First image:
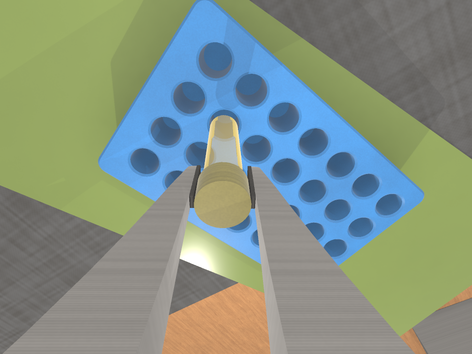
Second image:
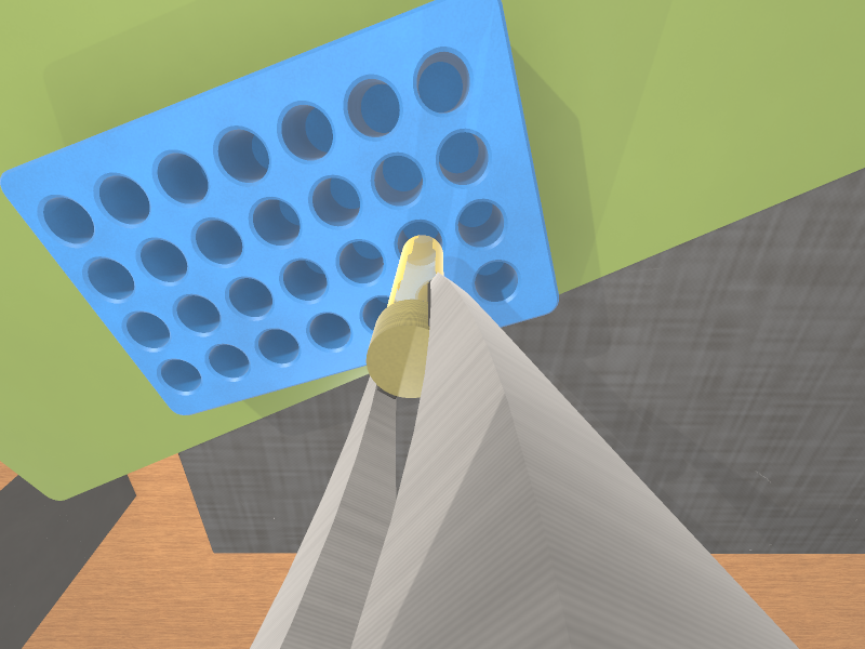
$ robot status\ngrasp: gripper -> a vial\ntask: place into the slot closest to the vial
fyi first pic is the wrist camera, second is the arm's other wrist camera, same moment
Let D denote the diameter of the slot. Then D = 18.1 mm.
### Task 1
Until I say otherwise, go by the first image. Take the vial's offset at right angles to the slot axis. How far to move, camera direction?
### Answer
1.4 mm away from the camera.
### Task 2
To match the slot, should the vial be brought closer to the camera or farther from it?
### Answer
Farther
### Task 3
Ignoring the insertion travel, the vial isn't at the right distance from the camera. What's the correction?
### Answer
Move it farther from the camera.
